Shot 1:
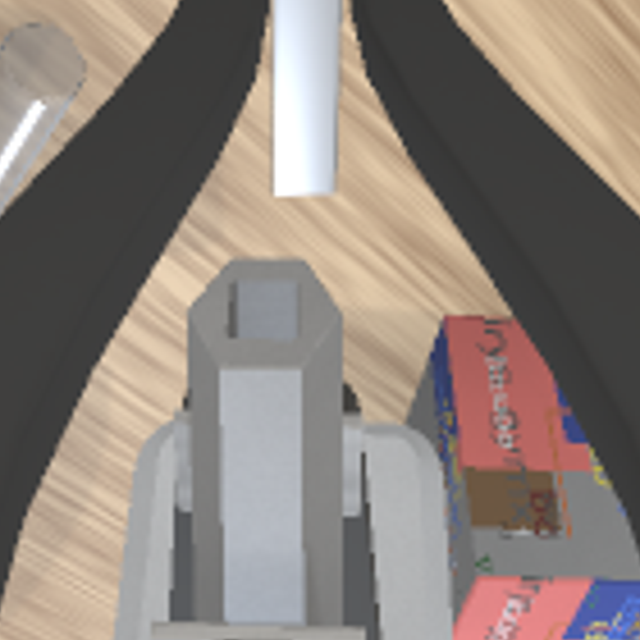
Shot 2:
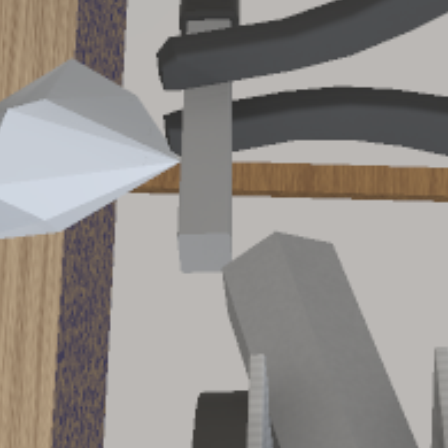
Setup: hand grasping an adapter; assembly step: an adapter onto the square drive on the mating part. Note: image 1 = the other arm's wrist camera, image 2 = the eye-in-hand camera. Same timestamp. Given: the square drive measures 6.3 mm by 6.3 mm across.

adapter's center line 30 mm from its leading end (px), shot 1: (268, 561)
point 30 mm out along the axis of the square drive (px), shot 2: (200, 446)
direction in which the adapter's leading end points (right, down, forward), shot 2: [-0.29, -0.69, 0.67]
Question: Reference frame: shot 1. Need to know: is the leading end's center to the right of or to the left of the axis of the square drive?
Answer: left
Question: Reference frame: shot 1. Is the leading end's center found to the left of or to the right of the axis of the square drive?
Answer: left
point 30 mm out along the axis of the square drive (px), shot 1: (300, 355)
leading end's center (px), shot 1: (264, 309)
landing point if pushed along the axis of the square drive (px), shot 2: (277, 227)
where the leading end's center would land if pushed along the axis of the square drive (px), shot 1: (264, 250)
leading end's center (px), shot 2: (278, 276)
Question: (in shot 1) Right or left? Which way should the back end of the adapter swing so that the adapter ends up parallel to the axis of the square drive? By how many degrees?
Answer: left, 1°
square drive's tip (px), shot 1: (303, 165)
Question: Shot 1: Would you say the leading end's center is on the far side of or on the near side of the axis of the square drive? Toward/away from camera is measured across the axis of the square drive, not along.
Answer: near side
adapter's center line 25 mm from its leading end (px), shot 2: (339, 442)
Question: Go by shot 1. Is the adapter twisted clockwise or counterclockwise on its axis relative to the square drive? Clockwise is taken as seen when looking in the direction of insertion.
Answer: counterclockwise
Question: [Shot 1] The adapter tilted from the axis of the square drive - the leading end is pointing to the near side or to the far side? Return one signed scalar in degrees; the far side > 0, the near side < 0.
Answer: 13
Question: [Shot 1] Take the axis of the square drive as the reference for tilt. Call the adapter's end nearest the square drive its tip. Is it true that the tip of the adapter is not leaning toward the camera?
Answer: Yes
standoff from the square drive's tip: 9 mm
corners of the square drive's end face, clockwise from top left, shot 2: (176, 234), (230, 232), (232, 271), (181, 273)
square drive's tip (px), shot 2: (205, 253)
